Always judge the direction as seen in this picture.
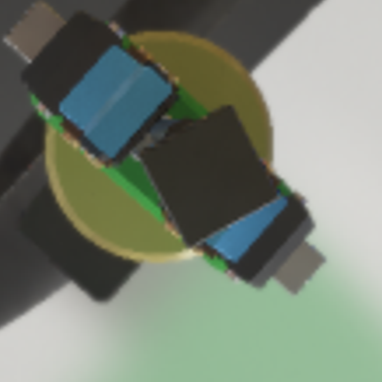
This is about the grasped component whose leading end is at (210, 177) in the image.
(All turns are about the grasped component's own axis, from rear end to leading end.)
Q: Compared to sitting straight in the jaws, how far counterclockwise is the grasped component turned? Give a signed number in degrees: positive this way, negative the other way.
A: -20.1
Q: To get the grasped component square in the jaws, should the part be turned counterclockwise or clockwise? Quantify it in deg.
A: counterclockwise, 20.1°
